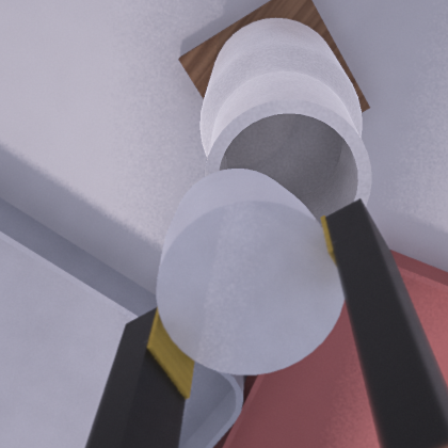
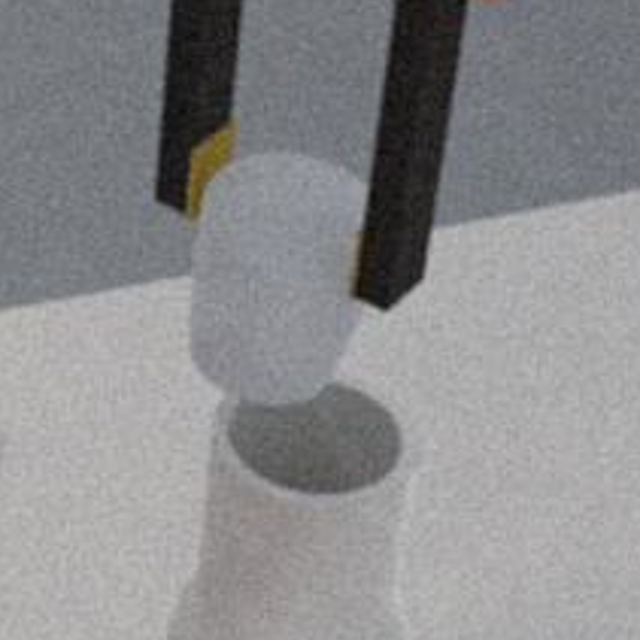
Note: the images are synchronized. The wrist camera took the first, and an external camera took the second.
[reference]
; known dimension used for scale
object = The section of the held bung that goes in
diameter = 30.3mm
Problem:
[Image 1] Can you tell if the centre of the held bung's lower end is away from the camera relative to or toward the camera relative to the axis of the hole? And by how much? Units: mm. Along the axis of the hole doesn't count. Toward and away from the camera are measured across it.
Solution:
Away, 6 mm

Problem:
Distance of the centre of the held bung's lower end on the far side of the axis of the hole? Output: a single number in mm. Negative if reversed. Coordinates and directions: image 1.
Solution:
+6

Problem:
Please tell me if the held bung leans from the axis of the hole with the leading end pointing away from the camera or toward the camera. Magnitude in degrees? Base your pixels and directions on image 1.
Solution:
Away, 3 degrees

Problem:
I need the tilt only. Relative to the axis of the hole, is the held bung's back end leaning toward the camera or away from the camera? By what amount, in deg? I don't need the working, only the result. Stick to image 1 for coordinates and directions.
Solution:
Toward, 3 degrees

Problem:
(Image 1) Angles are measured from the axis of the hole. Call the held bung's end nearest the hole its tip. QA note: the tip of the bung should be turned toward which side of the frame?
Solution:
Right

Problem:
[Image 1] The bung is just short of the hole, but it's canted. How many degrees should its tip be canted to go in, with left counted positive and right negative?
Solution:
-6°
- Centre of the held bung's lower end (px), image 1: [236, 228]
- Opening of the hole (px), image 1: [288, 182]
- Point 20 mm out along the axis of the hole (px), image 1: [292, 215]
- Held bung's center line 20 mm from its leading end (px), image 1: [245, 264]
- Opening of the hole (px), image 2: [315, 435]
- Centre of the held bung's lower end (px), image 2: [262, 351]
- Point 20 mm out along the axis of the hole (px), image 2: [327, 347]
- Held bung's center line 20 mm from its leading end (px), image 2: [283, 267]
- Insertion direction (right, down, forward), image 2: [-0.09, 0.75, 0.65]
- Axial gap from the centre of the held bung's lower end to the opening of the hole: 12 mm
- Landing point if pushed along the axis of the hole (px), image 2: [256, 404]
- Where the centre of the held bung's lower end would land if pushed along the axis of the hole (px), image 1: [237, 208]

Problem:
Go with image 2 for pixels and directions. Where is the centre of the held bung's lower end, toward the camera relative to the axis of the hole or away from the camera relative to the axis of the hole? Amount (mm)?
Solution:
Away, 7 mm

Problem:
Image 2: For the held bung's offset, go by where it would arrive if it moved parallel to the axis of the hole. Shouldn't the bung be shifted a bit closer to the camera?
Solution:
Yes
